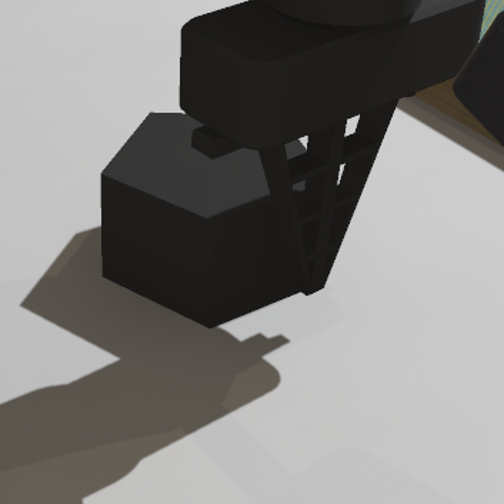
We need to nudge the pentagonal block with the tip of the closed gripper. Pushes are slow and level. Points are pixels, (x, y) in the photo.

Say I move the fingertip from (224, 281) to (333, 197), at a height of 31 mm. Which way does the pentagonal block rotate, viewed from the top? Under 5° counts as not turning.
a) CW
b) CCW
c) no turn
b
